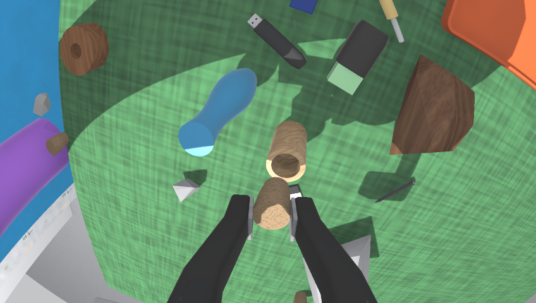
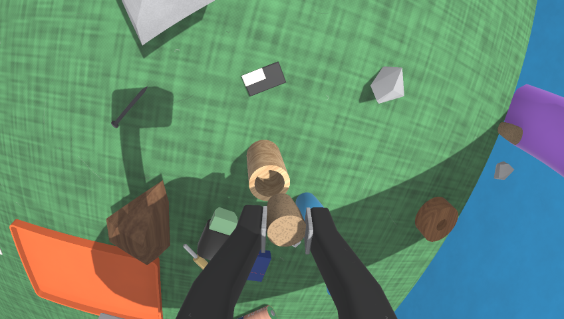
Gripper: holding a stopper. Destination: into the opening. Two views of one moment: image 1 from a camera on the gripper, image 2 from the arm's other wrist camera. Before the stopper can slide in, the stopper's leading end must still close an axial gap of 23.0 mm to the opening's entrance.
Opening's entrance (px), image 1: [285, 166]
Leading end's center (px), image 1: [276, 187]
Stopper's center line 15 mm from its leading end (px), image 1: [273, 204]
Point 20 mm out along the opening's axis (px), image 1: [282, 184]
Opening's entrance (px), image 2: [269, 183]
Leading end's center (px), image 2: [280, 204]
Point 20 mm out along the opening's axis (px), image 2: [273, 201]
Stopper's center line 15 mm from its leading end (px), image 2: [284, 220]
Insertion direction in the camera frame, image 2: [-0.15, -0.41, 0.90]
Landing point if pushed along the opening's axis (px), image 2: [274, 183]
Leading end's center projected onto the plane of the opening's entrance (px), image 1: [280, 165]
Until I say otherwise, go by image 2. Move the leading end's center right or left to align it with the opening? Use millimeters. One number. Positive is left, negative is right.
+3.2
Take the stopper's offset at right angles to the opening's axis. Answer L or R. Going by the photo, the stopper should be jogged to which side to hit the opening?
L
